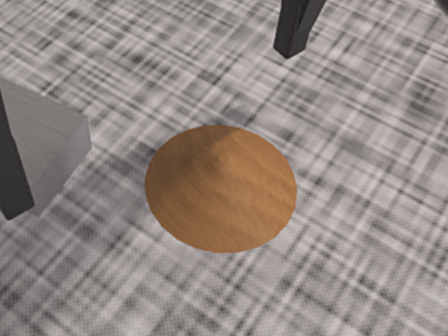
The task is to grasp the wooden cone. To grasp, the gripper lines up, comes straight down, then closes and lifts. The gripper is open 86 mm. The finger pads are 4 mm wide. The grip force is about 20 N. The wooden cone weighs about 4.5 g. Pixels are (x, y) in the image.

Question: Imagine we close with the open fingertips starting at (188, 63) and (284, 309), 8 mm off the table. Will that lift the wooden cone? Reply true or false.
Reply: false
